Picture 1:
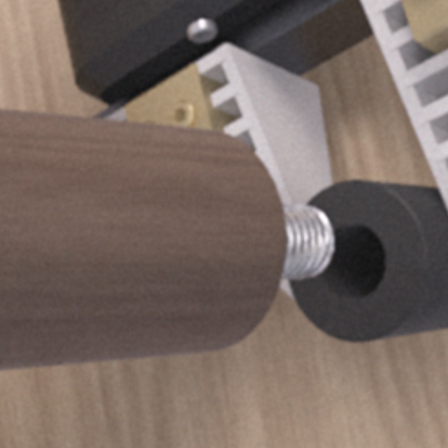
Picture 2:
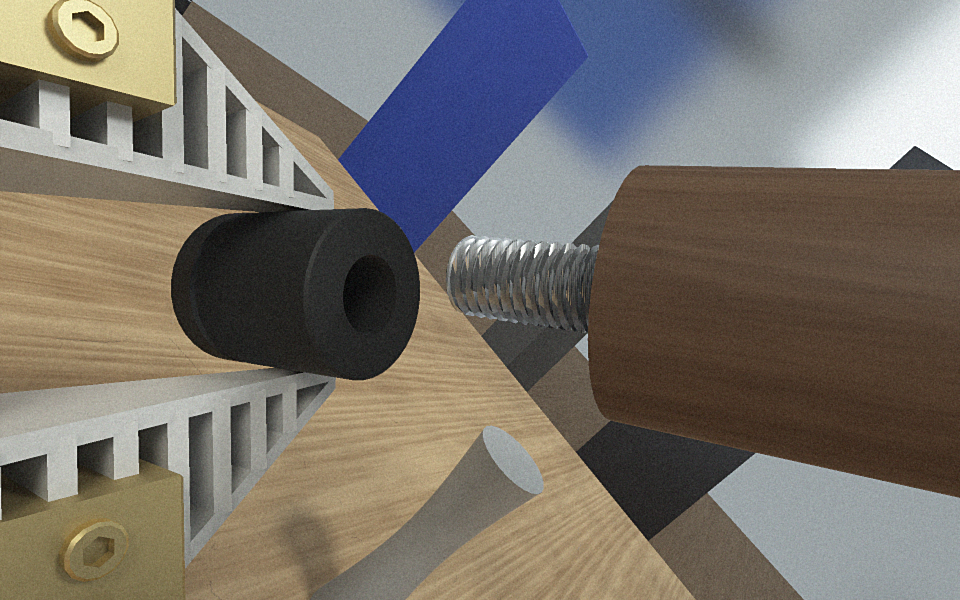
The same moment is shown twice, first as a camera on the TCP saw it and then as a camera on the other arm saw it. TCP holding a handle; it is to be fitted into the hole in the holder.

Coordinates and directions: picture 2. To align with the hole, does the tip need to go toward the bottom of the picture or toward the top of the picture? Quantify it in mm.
down, 3 mm
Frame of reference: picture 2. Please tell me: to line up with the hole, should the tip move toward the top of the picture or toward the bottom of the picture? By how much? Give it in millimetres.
down, 3 mm
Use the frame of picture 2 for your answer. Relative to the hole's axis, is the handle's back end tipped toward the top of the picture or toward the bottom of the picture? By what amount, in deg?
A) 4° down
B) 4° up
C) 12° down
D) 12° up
A
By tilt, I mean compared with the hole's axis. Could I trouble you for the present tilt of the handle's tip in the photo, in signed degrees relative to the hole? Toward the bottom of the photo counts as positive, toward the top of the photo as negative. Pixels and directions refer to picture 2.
-4°
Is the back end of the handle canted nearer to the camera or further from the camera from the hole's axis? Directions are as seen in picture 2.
nearer
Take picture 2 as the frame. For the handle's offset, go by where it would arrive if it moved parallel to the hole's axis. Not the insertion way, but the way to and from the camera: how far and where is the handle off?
2 mm too close to the camera
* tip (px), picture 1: (305, 241)
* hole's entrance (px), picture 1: (352, 261)
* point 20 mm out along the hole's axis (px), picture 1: (277, 263)
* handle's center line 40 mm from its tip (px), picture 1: (77, 240)
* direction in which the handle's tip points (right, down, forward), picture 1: [0.66, -0.03, 0.75]
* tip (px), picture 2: (466, 275)
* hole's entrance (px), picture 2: (371, 294)
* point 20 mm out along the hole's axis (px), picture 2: (495, 302)
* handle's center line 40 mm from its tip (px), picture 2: (849, 320)
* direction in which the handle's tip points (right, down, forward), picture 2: [-0.85, -0.12, 0.52]
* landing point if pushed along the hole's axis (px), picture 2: (363, 271)
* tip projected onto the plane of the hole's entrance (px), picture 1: (366, 241)
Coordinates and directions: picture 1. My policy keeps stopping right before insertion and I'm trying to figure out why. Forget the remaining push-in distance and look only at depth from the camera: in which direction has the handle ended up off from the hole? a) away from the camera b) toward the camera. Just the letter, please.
b
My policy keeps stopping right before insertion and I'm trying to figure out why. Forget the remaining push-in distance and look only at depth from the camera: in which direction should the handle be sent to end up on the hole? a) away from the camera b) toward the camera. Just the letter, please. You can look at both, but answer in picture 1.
a
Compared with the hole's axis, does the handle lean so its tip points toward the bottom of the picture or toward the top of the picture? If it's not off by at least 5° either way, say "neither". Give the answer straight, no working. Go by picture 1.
neither
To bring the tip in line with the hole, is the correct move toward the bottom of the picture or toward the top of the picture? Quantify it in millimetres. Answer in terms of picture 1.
down, 3 mm
